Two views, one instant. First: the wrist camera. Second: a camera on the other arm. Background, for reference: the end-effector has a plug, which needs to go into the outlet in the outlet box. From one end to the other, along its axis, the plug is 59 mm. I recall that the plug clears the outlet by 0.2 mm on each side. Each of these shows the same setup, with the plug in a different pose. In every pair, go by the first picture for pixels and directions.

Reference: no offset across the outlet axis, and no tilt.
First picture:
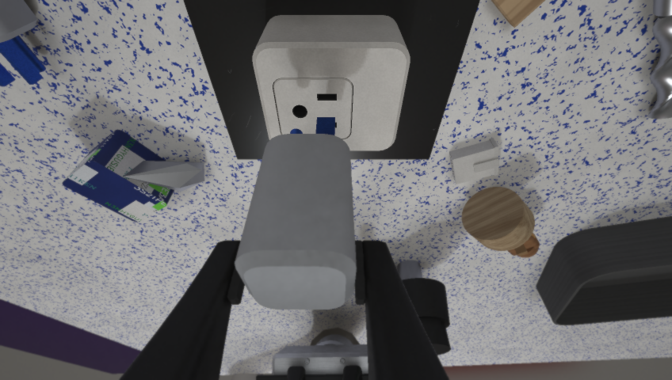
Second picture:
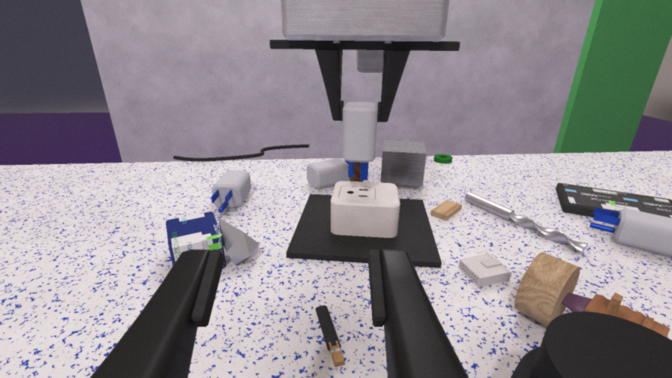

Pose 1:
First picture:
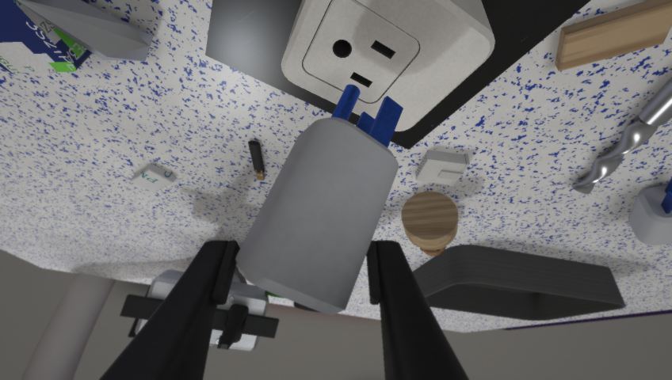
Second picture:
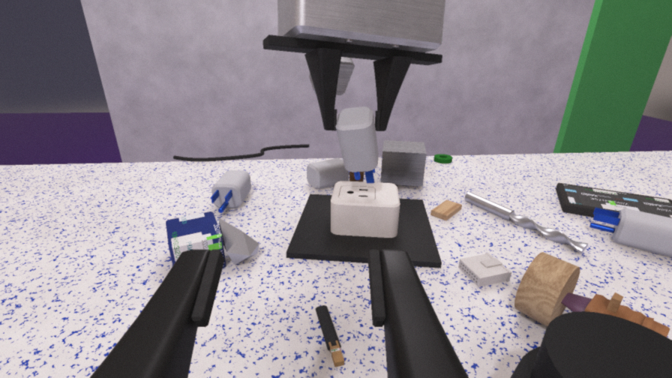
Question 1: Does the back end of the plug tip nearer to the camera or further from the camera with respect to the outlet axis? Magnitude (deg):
13° further
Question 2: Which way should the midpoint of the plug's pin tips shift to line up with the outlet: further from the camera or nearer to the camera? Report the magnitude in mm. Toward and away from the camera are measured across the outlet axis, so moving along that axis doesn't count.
4 mm nearer
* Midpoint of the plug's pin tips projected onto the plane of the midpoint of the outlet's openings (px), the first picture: [370, 71]
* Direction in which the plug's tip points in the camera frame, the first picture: [0.38, -0.88, 0.29]
